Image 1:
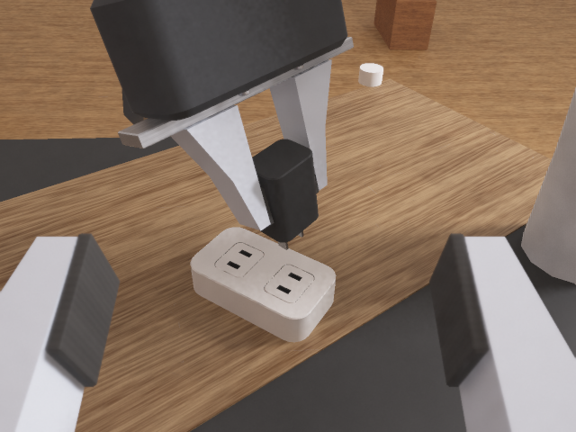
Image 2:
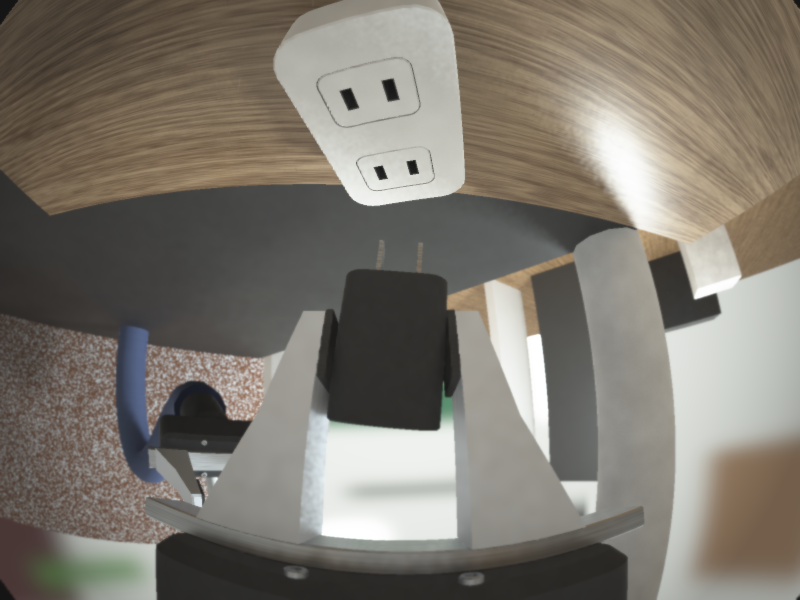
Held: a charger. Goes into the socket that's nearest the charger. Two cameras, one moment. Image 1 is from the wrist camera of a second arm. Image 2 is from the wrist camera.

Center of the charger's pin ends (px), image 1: [291, 241]
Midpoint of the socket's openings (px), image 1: [289, 282]
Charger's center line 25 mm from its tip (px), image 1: [286, 207]
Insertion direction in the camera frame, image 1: [-0.03, 0.77, 0.63]
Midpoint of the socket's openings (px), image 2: [396, 170]
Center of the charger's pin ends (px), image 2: [401, 245]
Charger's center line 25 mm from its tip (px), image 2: [394, 316]
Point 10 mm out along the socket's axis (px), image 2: [397, 190]
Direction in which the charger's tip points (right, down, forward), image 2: [0.08, -0.94, 0.34]
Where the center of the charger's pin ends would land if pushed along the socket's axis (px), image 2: [397, 170]
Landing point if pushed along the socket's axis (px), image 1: [290, 282]

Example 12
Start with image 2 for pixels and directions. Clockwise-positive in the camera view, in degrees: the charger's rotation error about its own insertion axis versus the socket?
11.2°

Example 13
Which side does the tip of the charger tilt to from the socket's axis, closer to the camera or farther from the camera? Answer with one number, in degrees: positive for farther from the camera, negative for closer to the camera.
3.4

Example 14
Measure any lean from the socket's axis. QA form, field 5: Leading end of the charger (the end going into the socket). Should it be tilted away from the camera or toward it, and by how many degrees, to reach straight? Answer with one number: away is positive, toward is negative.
-3.4°

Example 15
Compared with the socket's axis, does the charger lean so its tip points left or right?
Right

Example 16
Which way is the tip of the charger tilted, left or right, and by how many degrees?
Right, 7.3 degrees

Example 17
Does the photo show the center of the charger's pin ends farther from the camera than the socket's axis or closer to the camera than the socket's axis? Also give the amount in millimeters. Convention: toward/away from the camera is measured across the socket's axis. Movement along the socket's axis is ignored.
0.0 mm

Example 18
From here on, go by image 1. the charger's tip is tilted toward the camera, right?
no
